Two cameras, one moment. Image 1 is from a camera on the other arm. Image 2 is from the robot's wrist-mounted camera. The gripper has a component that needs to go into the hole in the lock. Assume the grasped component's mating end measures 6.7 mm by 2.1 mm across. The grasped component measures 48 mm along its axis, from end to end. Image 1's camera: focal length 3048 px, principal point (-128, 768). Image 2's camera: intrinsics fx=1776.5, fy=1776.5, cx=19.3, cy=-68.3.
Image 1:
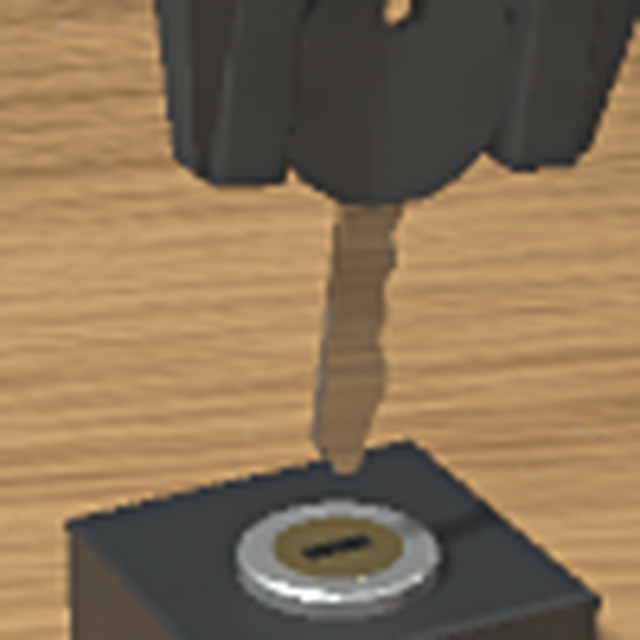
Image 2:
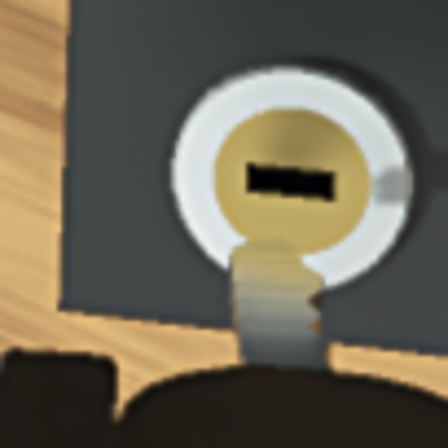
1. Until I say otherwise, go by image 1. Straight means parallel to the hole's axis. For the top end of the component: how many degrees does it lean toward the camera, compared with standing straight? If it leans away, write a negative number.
-7°

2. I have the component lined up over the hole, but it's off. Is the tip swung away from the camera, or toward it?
Toward the camera.

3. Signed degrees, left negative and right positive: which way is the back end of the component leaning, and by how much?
+6°

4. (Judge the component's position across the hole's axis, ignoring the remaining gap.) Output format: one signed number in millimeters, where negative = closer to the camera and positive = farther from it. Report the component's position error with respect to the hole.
-2

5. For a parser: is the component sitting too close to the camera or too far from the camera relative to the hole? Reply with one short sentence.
It is too close to the camera.
